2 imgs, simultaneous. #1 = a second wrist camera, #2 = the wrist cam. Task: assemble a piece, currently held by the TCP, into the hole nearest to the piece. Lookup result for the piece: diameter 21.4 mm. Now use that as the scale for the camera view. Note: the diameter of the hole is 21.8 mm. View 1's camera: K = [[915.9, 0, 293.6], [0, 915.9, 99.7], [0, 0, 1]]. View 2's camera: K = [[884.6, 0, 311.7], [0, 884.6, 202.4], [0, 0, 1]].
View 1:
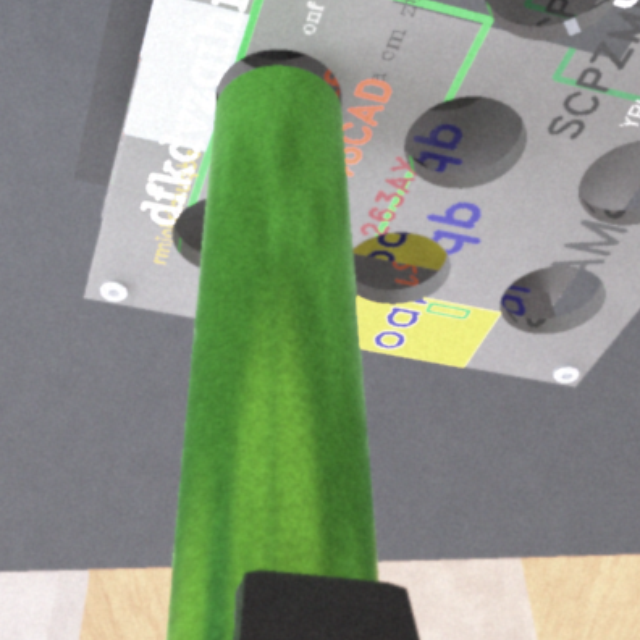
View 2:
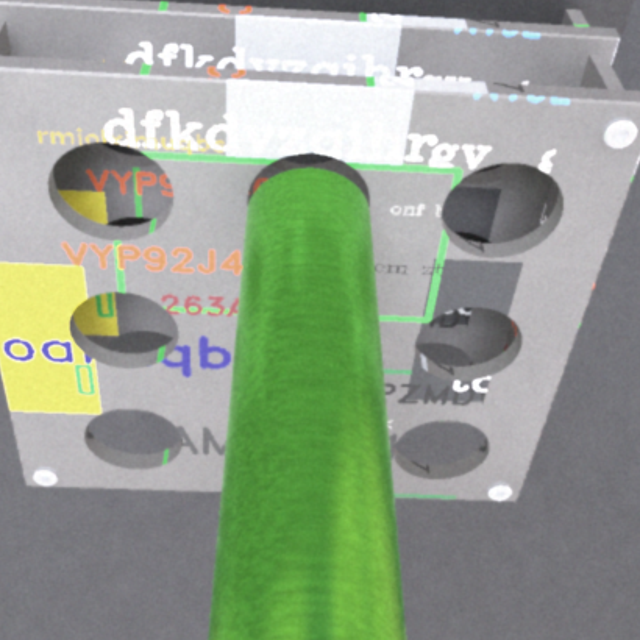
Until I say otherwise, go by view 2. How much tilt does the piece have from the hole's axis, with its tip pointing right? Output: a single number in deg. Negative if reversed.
0
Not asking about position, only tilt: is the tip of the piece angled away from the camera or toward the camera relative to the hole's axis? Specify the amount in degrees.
0°
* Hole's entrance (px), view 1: (278, 101)
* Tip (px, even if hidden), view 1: (278, 109)
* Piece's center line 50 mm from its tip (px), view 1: (276, 359)
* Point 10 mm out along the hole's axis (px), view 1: (278, 139)
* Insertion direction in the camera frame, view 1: [-0.01, -0.62, 0.79]
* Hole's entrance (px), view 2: (308, 203)
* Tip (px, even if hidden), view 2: (308, 211)
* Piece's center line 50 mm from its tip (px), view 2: (307, 449)
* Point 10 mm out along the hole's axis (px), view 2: (309, 239)
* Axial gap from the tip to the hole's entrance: 2 mm
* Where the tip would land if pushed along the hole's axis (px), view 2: (308, 203)
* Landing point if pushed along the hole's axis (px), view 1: (278, 101)
